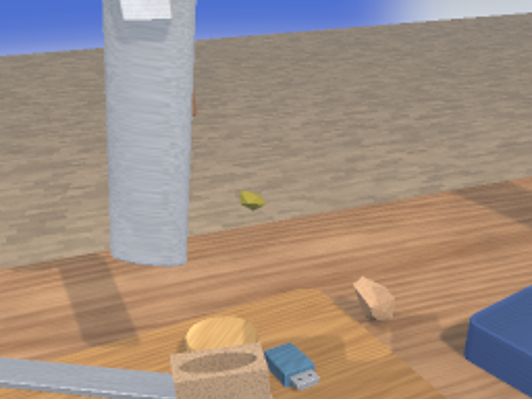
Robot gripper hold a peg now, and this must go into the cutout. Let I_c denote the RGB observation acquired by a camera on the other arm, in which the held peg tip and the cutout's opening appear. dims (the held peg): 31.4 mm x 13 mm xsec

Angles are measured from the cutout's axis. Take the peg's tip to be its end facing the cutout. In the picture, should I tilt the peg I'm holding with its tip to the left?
No
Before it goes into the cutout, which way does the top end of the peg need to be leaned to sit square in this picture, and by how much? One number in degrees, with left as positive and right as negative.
9.3°
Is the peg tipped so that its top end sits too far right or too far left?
right
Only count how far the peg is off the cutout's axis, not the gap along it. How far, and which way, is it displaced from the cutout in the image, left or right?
22.4 mm left
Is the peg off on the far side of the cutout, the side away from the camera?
Yes
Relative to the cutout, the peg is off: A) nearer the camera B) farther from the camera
B
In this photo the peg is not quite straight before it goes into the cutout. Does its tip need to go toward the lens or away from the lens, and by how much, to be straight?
Away from the lens, 2.9°
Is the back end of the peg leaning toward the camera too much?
No
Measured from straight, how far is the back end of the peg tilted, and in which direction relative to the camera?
2.9°, away from the camera
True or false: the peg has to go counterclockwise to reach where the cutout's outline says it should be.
True.
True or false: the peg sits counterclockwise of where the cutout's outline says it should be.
False.
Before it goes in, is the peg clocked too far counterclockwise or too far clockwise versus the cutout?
clockwise
